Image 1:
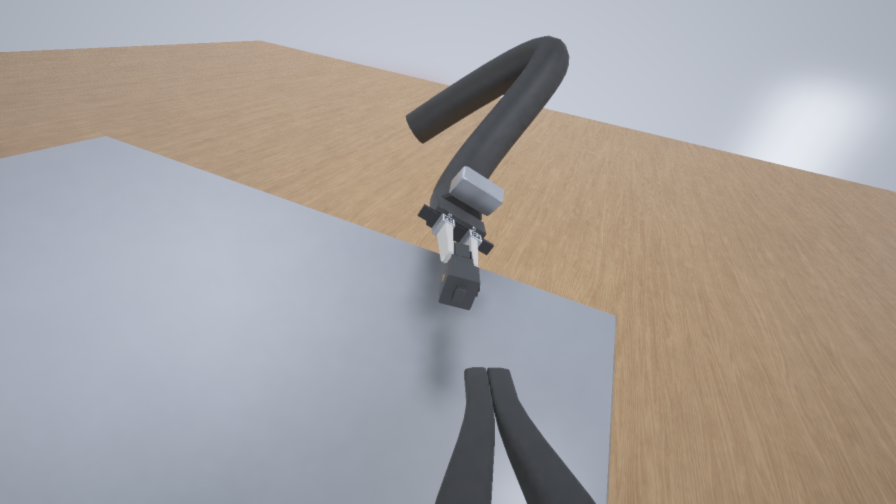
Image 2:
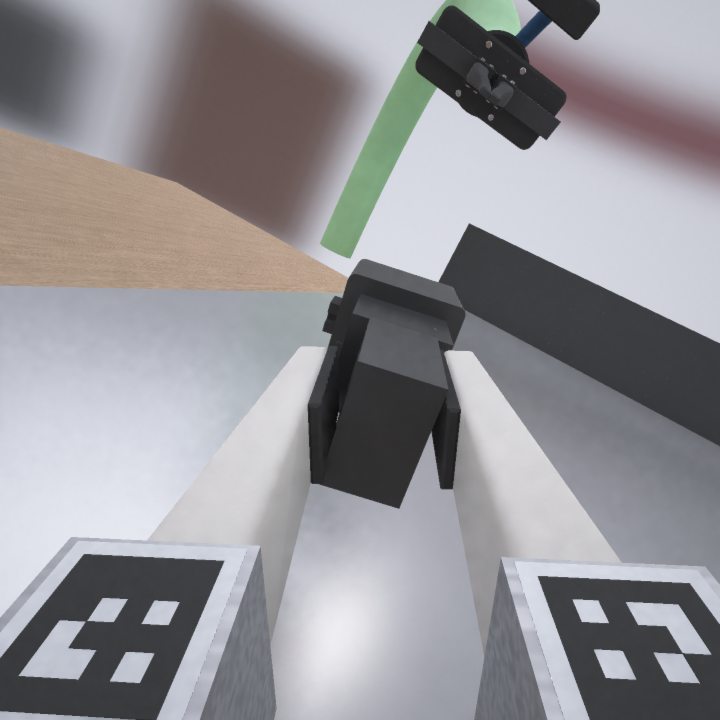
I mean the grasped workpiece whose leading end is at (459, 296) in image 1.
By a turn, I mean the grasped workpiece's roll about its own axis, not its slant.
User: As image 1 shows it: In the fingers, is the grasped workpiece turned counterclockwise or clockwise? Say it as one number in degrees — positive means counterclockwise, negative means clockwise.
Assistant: 16
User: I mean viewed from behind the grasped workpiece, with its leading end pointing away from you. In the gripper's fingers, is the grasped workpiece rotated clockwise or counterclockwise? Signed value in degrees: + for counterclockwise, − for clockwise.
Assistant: -16
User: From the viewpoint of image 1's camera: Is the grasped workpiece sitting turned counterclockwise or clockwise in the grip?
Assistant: Counterclockwise
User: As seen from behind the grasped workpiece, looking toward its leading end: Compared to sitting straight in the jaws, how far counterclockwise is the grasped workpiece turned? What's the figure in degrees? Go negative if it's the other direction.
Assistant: -16
